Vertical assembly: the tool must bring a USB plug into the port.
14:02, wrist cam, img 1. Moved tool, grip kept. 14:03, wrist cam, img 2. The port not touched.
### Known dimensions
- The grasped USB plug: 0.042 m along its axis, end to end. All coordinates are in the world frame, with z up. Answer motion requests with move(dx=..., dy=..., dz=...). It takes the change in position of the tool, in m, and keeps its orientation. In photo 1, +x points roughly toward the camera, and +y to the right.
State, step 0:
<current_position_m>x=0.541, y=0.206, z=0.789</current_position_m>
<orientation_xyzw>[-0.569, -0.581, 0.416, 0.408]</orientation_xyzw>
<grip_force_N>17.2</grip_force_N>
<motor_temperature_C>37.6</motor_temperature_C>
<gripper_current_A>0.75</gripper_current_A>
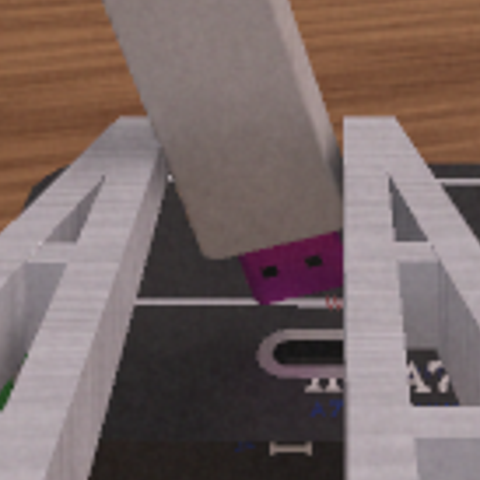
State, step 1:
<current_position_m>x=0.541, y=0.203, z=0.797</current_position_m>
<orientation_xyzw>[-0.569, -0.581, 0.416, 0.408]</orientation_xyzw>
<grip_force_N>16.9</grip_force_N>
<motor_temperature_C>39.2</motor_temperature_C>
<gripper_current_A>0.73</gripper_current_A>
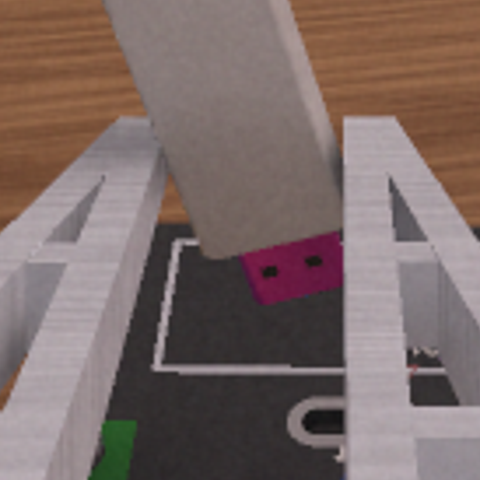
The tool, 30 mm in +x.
move(dx=0.030, dy=0.000, dz=0.000)
